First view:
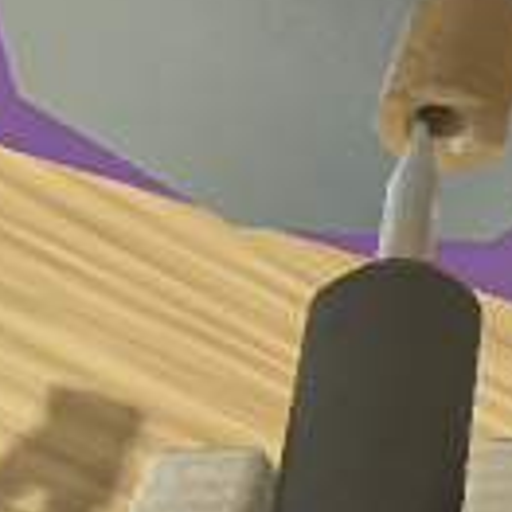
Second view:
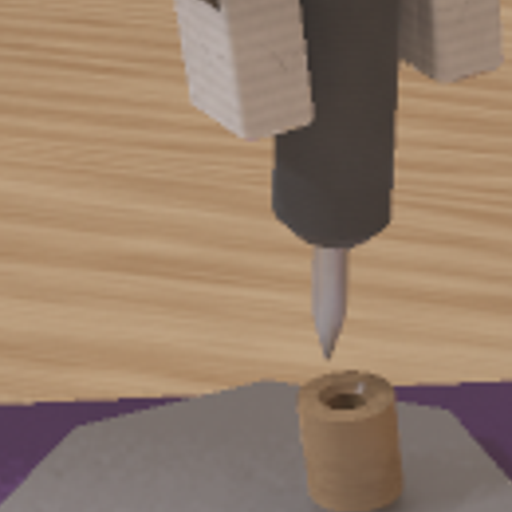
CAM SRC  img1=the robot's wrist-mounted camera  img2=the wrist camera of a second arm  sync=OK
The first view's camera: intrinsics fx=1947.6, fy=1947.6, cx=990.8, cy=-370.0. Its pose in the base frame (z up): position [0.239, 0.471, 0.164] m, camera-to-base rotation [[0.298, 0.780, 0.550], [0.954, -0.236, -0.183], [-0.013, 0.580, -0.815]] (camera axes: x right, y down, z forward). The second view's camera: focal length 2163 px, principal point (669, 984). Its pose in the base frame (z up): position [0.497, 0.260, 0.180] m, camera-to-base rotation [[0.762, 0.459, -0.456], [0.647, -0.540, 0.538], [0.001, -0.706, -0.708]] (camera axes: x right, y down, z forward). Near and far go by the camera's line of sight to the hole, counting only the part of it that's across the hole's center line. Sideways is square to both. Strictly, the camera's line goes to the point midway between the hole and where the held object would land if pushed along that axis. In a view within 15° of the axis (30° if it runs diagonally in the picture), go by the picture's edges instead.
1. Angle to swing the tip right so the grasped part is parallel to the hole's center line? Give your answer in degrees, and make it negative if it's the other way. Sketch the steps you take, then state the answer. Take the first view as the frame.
Tip at (423, 124)
20 mm back along its center line: (388, 366)
If it were straight, that would be at (348, 358)
The difference has a component of 41.3 px right
At about 15.17 px/mm, that's 41.3 / 15.17 = 2.7 mm
Its rear end leans asin(2.7 / 20) = 8° that way, so its tip points left
Final answer: 8
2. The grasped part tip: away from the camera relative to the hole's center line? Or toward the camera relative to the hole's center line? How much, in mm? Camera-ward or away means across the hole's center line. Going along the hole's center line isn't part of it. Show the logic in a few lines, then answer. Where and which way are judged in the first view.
The first view: tip at (423, 124), hole at (439, 129)
The second view: tip at (327, 359), hole at (345, 395)
Let g be the gap along the axis, d the offset away from the first view's camera, and s the offset to the right in the first view
s ≈ -1.3 mm
In the first view it looks -0.1 mm out along the axis: 0.79 g + 0.62 d = -0.1
In the second view it looks 3.7 mm out along the axis: 0.87 g - 0.49 d + 0.02 s = 3.7
Solving: g = 2.4 mm, d = -3.3 mm
Final answer: Toward, 3.3 mm
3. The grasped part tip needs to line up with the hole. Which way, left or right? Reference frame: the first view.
Right
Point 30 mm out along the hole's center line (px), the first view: (327, 492)
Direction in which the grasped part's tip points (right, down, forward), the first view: [-0.11, -0.62, 0.77]
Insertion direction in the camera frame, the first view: [0.01, -0.58, 0.81]
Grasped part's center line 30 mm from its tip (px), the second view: (336, 72)
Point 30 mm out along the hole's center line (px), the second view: (312, 111)
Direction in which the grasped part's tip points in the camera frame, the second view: [-0.14, 0.71, 0.69]
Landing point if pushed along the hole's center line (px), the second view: (330, 381)
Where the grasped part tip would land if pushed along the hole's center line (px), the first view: (431, 98)
